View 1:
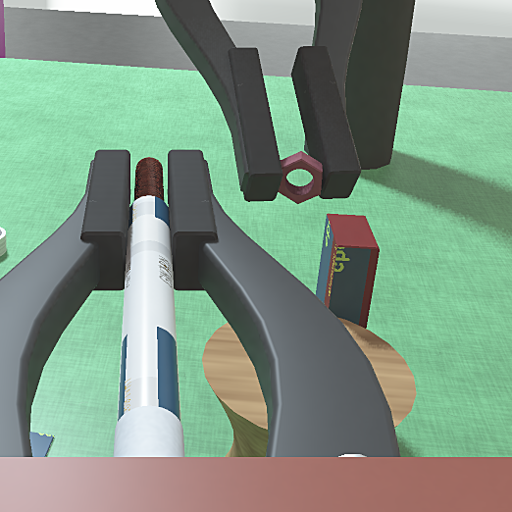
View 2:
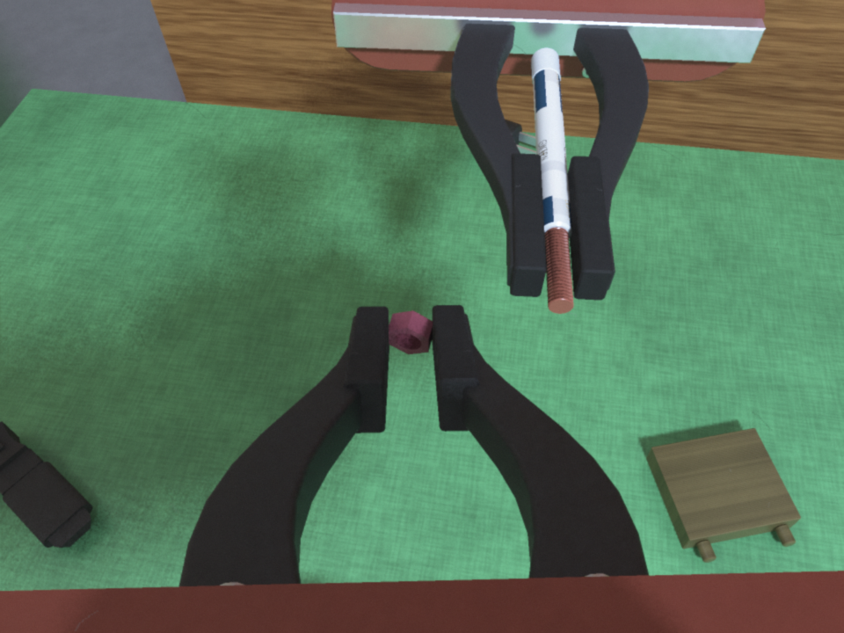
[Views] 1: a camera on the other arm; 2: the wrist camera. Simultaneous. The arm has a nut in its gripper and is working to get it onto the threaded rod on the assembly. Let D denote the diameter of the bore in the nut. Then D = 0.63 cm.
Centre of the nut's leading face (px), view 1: [299, 182]
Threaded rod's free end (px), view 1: [149, 169]
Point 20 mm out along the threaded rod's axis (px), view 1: [149, 137]
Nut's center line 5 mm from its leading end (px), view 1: [299, 173]
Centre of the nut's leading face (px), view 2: [413, 323]
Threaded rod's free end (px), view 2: [560, 306]
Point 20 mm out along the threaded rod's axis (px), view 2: [565, 383]
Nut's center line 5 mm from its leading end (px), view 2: [408, 341]
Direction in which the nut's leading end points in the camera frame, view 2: [0.24, -0.79, 0.56]
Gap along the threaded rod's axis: 3.6 mm
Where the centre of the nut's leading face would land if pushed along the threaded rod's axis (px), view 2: [414, 311]
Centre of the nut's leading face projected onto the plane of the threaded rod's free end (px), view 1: [302, 188]
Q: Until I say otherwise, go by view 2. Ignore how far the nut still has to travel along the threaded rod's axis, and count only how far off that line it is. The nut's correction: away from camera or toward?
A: Toward the camera.
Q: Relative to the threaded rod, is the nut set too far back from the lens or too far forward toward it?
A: Too far back from the lens, 2.2 mm.
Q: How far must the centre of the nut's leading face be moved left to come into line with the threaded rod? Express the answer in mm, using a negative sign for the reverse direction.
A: -33.7
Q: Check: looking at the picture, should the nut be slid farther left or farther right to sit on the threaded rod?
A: Farther right
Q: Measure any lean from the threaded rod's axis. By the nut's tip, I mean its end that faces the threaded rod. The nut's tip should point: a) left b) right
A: a
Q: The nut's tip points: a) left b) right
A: b
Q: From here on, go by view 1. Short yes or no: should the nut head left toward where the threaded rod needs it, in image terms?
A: Yes
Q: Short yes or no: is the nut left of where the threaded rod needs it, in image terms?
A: No
